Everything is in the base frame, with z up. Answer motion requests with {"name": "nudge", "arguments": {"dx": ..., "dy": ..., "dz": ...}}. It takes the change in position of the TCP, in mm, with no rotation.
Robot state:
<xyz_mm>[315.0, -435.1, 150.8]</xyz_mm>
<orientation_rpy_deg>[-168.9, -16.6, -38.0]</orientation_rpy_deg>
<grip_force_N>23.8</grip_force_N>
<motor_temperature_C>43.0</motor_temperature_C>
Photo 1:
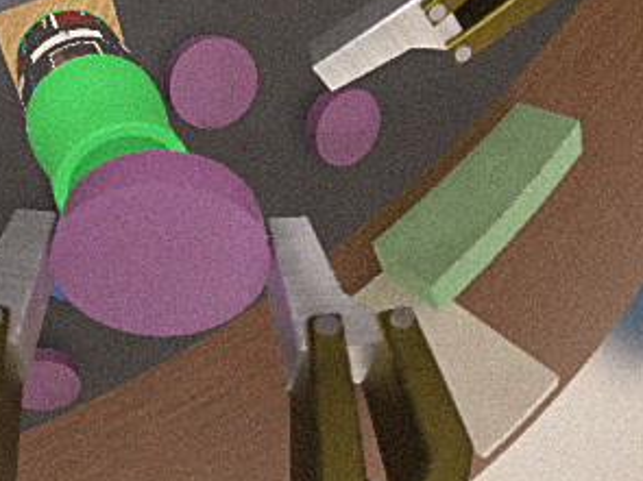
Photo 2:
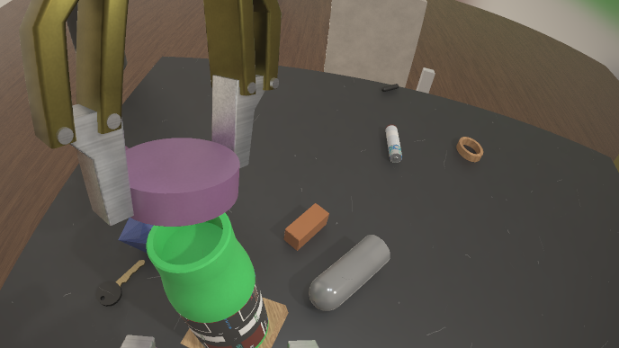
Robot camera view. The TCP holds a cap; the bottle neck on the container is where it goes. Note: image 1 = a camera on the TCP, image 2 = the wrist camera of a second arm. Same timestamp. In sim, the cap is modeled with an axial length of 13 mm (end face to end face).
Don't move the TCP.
{"name": "nudge", "arguments": {"dx": 0.0, "dy": 0.0, "dz": 0.0}}
